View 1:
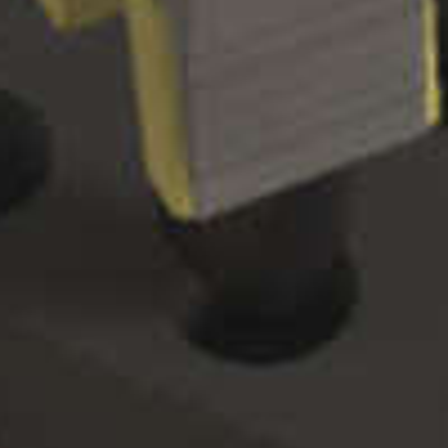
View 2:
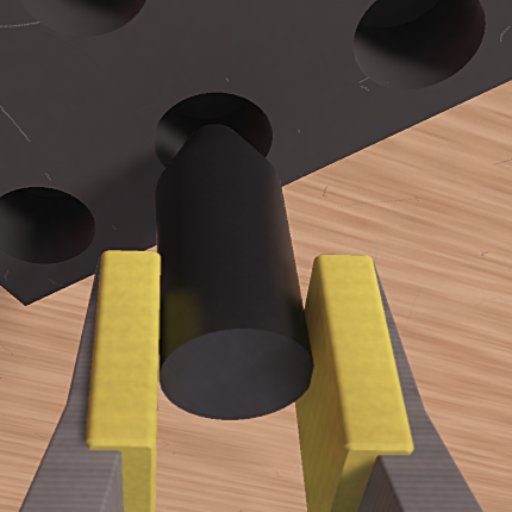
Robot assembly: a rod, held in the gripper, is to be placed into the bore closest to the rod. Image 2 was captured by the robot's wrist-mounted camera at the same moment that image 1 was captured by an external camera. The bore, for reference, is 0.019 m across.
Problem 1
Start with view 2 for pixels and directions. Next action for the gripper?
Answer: It's lined up and straight, so push it straight in.
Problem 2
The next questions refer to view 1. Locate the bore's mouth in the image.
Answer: [261, 289]
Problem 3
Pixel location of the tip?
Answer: [260, 282]
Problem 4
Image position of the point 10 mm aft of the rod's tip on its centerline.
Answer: [257, 214]
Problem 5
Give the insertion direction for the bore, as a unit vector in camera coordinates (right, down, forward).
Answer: [-0.02, 0.61, 0.79]
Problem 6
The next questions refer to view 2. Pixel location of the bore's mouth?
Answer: [213, 140]
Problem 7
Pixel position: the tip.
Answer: [213, 144]
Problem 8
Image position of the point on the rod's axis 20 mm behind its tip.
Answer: [222, 235]
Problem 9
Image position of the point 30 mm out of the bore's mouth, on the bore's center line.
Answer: [227, 284]
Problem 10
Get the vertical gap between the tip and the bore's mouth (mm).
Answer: 1.1
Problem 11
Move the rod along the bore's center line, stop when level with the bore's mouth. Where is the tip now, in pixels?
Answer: [213, 140]
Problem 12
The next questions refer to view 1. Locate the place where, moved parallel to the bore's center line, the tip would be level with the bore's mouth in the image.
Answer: [261, 289]
